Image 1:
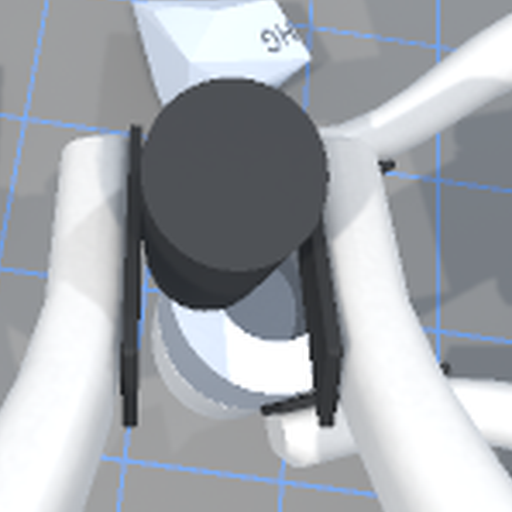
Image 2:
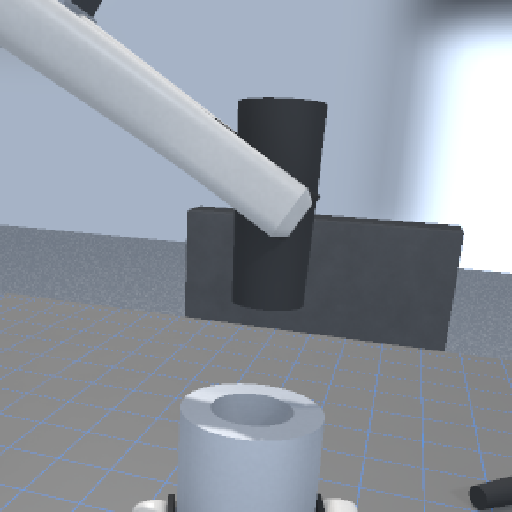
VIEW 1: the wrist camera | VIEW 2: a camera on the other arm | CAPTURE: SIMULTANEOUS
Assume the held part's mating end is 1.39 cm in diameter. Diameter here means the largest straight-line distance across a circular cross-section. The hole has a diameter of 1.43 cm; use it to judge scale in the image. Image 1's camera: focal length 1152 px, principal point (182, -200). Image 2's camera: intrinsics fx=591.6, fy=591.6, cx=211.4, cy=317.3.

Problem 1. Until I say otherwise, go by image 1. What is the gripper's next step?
Move the held part 9.1 mm right. Then push it straight in.
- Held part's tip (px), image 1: (205, 244)
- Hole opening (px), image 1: (274, 274)
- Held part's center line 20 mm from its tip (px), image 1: (221, 205)
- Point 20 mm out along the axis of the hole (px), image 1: (297, 244)
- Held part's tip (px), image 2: (267, 302)
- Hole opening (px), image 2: (252, 408)
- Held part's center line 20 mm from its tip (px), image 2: (276, 188)
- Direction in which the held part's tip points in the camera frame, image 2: [-0.05, 0.97, 0.24]
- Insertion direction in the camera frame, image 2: [-0.05, 0.97, 0.24]
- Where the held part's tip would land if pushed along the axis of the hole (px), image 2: (260, 390)
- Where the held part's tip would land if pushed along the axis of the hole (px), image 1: (196, 269)
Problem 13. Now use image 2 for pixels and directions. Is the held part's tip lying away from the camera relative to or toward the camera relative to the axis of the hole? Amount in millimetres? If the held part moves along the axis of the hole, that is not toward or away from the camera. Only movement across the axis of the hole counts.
9.0 mm away
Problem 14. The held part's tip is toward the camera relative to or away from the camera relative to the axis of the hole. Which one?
Away
